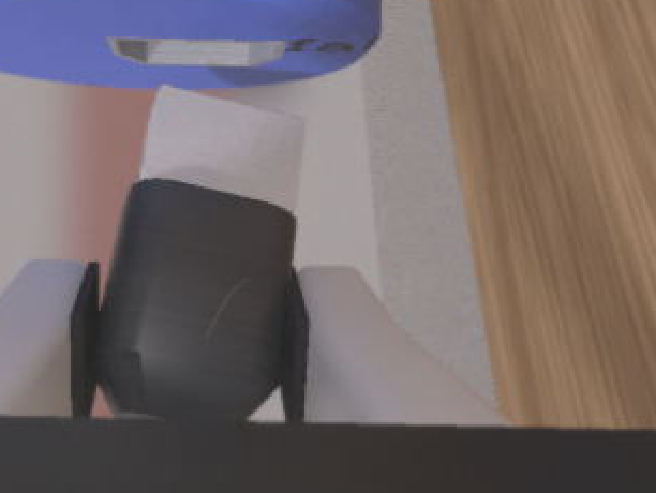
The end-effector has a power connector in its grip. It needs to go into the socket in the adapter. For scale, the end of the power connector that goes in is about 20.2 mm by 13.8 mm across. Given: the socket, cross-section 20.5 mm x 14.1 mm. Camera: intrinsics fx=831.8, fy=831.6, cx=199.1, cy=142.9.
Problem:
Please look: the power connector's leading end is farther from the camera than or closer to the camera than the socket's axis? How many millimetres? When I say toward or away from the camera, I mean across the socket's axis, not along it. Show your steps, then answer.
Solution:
Tip at (222, 123), socket at (197, 53)
Gap along the axis ≈ 8.1 mm
Pushed straight in, it lands at (223, 66)
Its miss has a component of 12.9 px farther from the camera
Scale that way ≈ 1.51 px/mm
Offset = 12.9 / 1.51 = 8.5 mm
Final answer: Farther, 8.5 mm
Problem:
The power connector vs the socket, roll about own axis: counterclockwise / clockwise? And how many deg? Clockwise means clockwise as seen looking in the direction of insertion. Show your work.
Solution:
Across its tip, its midline runs from (153, 106) to (290, 139)
Matched to the socket, that would run from (152, 112) to (293, 134)
So it's rolled about 10° clockwise
Final answer: Clockwise, 10 deg
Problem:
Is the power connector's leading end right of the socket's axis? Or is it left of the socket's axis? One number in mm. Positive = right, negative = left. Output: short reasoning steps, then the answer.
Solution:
Tip at (222, 123), socket at (197, 53)
Gap along the axis ≈ 8.1 mm
Pushed straight in, it lands at (223, 66)
Its miss has a component of 26.7 px right
Scale that way ≈ 7.29 px/mm
Offset = 26.7 / 7.29 = 3.7 mm
Final answer: 3.7
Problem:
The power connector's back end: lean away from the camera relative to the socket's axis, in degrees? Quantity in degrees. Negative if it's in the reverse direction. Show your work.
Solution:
If it were straight, the power connector would be seen about 82° from end-on
It's seen about 62° from end-on
Its back end leans 82 - 62 = 20° closer to the camera, so its tip points farther from the camera
Final answer: -20
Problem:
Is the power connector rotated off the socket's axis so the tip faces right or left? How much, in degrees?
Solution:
Right, 8 deg
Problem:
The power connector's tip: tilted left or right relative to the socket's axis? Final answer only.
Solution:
Right
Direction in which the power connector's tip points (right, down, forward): [0.16, -0.88, 0.45]
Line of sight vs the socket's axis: 78 deg
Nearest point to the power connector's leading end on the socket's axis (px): (195, 114)
